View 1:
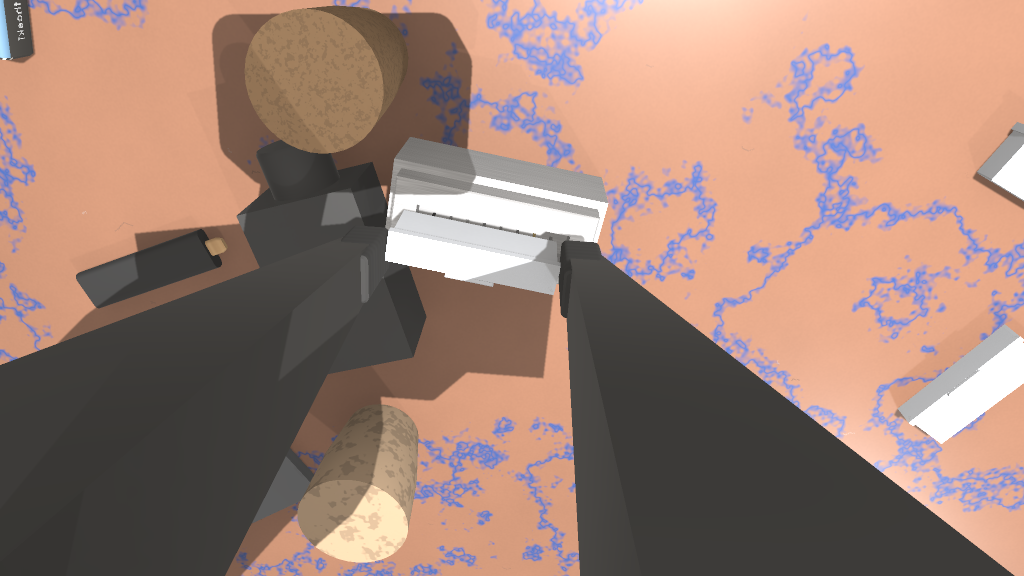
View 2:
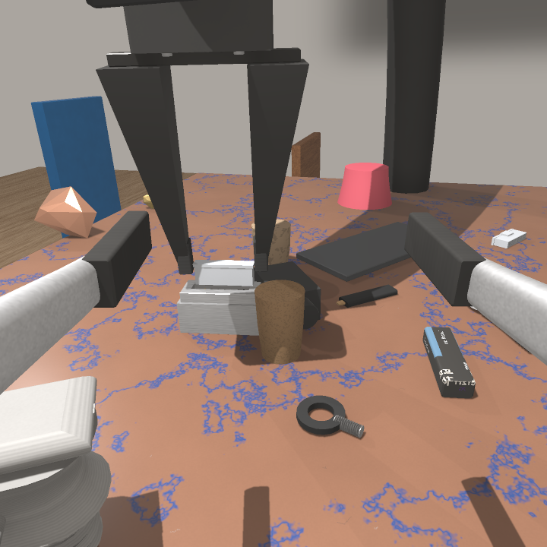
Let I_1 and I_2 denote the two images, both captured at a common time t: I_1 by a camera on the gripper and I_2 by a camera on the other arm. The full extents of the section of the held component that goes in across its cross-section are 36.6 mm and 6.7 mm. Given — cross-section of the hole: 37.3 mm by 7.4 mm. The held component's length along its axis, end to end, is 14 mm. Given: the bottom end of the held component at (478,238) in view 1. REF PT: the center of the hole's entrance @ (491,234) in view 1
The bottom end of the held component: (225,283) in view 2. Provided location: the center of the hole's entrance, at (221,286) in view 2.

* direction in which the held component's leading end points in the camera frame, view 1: [0.06, -0.45, 0.89]
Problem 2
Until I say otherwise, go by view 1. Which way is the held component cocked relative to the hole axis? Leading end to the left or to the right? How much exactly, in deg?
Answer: 0°
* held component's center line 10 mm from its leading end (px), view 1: (474,255)
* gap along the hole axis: 2.2 mm
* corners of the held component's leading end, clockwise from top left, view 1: (404,209), (556,241), (550,266), (400,235)
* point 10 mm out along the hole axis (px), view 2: (219,272)
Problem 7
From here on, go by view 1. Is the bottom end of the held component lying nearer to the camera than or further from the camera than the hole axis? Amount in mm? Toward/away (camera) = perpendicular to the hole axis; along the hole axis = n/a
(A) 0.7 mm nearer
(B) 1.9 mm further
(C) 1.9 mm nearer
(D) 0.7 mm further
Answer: D
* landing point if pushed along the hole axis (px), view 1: (479,234)
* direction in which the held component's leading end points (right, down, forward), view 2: [0.02, 0.91, 0.41]
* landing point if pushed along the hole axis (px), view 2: (225,286)
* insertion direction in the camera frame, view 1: [0.06, -0.45, 0.89]
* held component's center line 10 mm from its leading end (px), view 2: (224,269)
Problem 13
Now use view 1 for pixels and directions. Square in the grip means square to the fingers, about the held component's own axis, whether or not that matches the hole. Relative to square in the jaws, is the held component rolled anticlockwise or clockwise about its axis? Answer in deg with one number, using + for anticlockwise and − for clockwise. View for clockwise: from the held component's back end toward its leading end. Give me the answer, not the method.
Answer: -8
